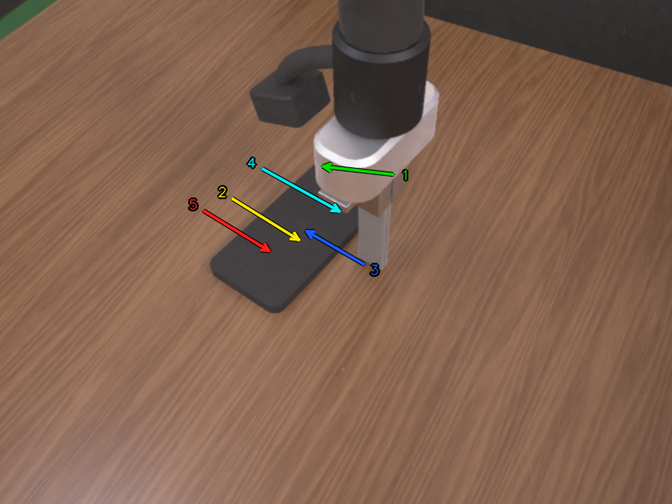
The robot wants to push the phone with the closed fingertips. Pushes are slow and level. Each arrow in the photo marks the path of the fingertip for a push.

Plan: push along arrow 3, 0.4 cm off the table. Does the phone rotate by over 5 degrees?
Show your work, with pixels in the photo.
The push goes from (363, 264) to (306, 231).
In the photo, it goes mostly left.
The center of mass is at (302, 229).
The push's line passes through the center of mass.
Pushing left, through the center of mass, slides it with almost no turn.
Answer: No.
